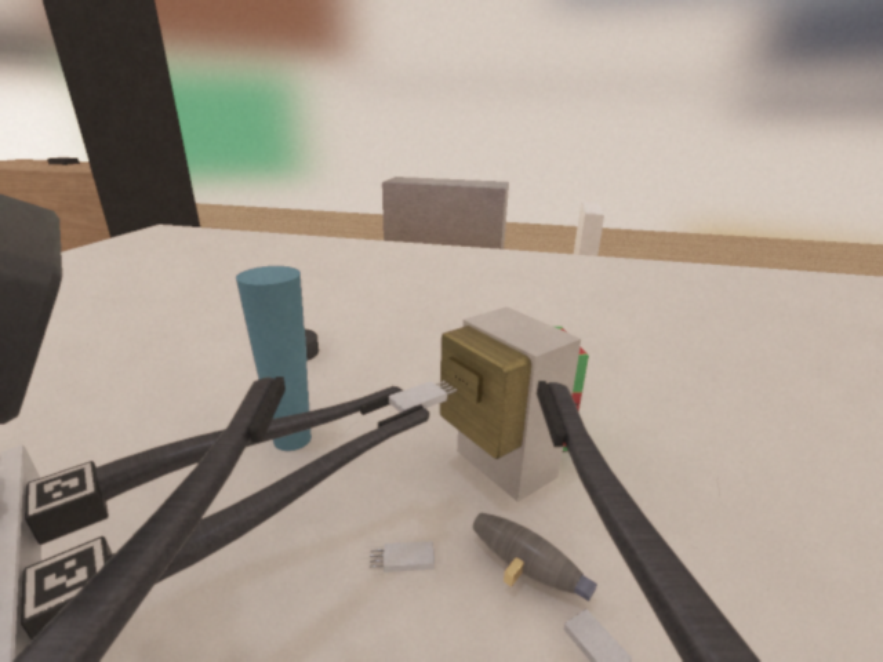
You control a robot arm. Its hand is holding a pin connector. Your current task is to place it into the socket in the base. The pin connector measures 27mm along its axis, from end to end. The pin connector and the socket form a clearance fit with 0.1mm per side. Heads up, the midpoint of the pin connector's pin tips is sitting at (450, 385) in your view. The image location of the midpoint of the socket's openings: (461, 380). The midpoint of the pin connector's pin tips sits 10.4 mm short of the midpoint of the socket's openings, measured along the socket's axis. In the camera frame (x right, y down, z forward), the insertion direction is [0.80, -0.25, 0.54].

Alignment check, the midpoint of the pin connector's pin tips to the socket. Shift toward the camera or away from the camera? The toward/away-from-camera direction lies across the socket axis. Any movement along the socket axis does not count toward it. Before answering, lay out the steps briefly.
Leading end at (450, 385), socket at (461, 380)
Gap along the axis ≈ 10.4 mm
Pushed straight in, it lands at (468, 378)
Its miss has a component of 7.7 px toward the camera
Scale that way ≈ 1.3 px/mm
Offset = 7.7 / 1.3 = 5.9 mm
Final answer: away
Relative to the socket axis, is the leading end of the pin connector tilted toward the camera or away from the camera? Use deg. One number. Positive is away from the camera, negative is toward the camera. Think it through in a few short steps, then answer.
Leading end at (450, 385)
20 mm back along its center line: (410, 401)
If it were straight, that would be at (410, 401)
The difference has a component of 0.0 px toward the camera
At about 1.17 px/mm, that's 0.0 / 1.17 = 0.0 mm
Its back end leans asin(0.0 / 20) = 0° that way
Final answer: 0
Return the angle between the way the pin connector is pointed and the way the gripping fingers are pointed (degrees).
1 deg
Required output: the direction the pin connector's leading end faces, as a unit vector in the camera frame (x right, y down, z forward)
[0.80, -0.25, 0.54]
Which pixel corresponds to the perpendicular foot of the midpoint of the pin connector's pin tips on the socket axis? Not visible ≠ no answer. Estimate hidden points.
(442, 387)
